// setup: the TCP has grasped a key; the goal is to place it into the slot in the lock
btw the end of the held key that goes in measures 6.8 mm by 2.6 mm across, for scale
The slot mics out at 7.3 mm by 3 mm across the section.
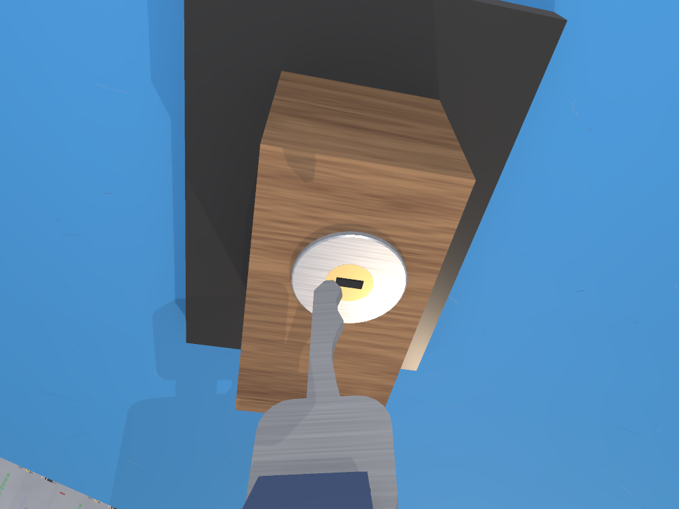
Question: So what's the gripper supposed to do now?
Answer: Tilt the key's tail end 2.7° closer to the camera, pivoting on its leading end. Twist it 16.9° clockwise, as seen from its tail end. Move the key 4.8 mm right and 9.6 mm farther from the camera. Then guide it straight in.
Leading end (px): (329, 284)
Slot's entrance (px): (349, 283)
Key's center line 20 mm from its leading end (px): (327, 352)
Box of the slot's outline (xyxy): [334, 276, 364, 289]
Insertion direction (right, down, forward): [0.00, -0.61, 0.79]
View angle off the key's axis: 43.6°
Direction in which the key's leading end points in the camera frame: [0.01, -0.64, 0.76]

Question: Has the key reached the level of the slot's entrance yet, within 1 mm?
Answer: No
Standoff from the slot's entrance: 11.4 mm
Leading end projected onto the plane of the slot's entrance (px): (330, 254)
